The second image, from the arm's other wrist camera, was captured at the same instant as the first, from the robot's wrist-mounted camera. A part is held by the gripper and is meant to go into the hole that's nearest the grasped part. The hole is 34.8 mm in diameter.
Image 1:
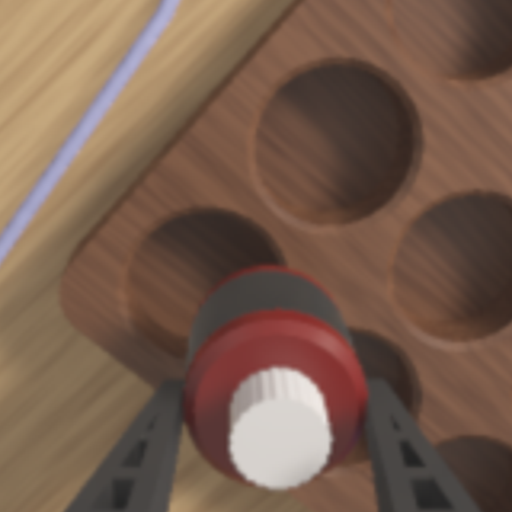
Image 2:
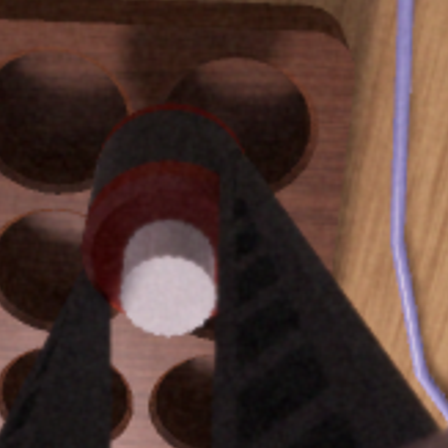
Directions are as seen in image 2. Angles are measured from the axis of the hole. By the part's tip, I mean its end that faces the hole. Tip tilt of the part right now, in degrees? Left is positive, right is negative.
+2°
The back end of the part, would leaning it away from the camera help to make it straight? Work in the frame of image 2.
Yes
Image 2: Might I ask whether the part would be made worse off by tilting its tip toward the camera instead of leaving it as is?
No
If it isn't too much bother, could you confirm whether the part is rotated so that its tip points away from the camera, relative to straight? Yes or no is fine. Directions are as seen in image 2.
Yes
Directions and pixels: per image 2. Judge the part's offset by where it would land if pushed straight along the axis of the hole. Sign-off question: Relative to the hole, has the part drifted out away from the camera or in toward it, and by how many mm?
Out away from the camera, 3.6 mm
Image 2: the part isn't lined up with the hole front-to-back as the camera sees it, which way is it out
back, away from the camera
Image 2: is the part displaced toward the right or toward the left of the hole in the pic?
toward the left
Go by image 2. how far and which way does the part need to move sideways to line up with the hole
13.9 mm right
